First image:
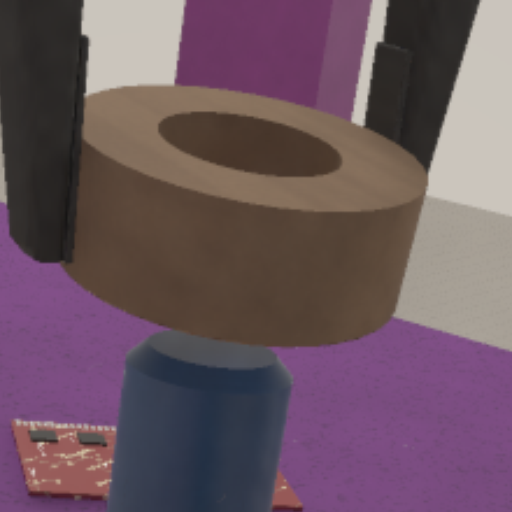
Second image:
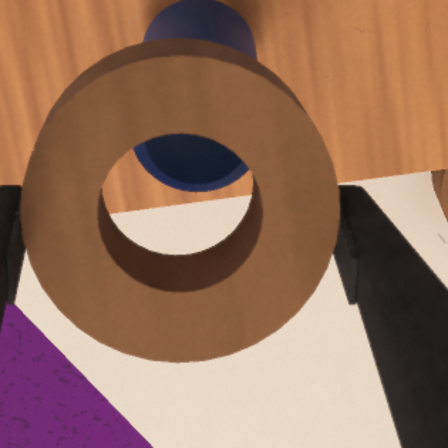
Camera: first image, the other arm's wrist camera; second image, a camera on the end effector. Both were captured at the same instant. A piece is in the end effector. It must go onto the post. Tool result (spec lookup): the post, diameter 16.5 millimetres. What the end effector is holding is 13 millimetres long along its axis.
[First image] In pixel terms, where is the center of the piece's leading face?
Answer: [225, 272]
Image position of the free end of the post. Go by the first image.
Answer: [212, 348]
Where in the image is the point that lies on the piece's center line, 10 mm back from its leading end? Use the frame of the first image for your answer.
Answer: [244, 173]
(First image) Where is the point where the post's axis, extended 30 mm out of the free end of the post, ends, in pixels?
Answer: [259, 25]
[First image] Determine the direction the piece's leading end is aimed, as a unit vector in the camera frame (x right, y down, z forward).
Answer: [-0.17, 0.84, 0.52]
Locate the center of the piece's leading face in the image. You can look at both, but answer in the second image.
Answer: [177, 182]
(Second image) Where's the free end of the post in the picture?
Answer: [197, 136]
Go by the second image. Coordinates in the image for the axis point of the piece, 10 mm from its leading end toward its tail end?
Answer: [179, 206]
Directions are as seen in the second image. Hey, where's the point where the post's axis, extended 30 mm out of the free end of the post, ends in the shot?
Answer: [195, 248]
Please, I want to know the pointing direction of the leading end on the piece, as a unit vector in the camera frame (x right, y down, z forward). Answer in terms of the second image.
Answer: [0.00, -0.24, 0.97]
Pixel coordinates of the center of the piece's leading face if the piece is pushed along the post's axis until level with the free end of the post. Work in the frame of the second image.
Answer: [178, 160]
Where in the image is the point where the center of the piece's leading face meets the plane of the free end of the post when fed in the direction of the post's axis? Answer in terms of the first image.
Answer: [215, 338]
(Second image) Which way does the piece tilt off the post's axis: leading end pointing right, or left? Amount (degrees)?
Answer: left, 2 degrees
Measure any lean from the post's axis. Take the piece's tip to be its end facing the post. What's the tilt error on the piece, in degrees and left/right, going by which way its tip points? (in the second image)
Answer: 2° left
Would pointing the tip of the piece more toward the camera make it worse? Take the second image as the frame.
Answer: No
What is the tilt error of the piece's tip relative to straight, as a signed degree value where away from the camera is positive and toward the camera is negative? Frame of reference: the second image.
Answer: +9°
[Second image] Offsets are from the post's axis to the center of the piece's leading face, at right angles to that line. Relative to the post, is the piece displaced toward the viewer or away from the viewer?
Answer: Away from the viewer
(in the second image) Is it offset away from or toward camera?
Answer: Away
